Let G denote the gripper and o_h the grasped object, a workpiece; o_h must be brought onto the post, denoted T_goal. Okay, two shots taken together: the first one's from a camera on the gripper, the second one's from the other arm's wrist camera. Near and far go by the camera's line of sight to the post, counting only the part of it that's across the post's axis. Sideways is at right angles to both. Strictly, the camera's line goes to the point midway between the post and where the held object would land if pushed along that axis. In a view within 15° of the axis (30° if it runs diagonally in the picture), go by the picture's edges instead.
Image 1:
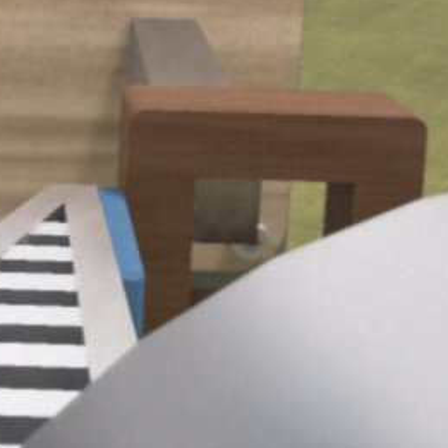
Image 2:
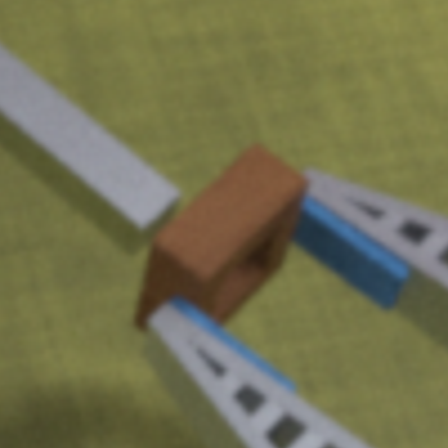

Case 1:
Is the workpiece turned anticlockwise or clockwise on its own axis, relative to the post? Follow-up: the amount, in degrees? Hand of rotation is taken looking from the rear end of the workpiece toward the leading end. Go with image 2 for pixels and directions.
0 degrees
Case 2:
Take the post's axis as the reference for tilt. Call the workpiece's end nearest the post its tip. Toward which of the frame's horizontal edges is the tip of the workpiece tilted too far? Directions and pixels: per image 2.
Toward the bottom edge
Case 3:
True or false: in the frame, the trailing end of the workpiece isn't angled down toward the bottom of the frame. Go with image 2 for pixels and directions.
True
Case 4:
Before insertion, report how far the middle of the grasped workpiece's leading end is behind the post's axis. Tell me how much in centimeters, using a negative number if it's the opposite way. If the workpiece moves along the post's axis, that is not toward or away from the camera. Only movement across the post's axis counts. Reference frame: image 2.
0.2
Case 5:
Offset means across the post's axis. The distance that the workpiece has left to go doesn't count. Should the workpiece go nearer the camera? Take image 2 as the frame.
Yes
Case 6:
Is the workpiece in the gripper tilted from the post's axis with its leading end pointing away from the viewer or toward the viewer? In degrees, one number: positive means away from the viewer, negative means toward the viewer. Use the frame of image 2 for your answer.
3
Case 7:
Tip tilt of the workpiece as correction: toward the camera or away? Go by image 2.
As correction, the tip should be tilted 3° toward the camera.
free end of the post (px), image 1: x=213, y=199
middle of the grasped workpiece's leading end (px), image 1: x=250, y=220
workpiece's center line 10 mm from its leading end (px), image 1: x=268, y=253
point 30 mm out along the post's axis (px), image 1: x=258, y=329
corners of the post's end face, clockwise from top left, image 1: x=169, y=154, x=263, y=157, x=257, y=245, x=164, y=241
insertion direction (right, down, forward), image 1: [0.03, -0.22, 0.97]
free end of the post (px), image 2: x=157, y=225
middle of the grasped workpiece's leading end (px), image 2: x=193, y=234
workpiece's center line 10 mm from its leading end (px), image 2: x=241, y=270
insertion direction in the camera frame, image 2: [-0.71, -0.64, 0.29]
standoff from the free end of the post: 0.5 cm
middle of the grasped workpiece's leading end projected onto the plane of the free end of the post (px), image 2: x=168, y=215
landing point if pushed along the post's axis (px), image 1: x=243, y=201
